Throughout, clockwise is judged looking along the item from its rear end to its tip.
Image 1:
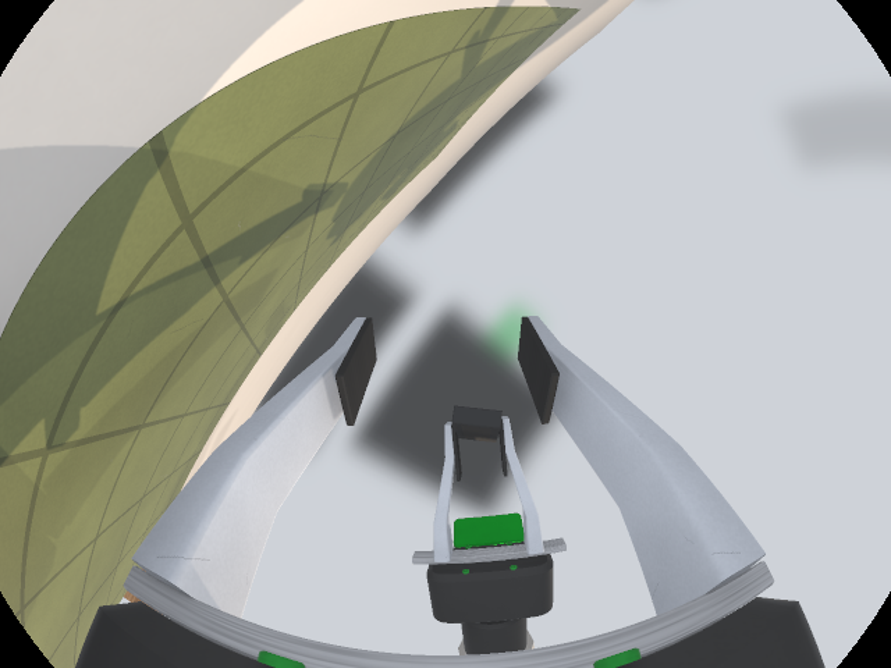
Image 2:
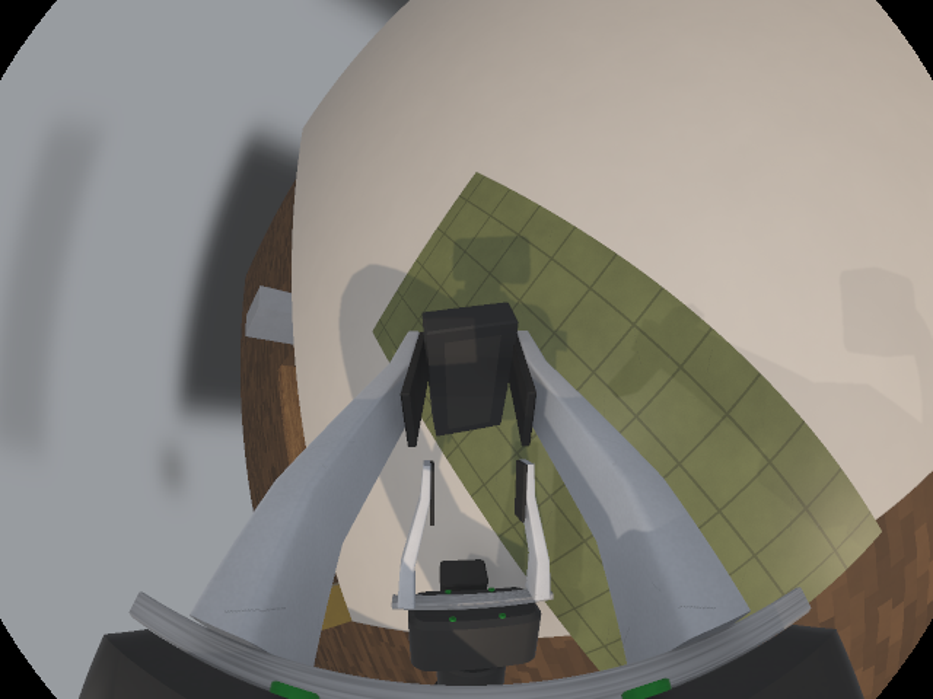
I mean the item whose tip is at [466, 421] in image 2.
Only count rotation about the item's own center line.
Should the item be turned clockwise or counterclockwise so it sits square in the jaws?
Clockwise
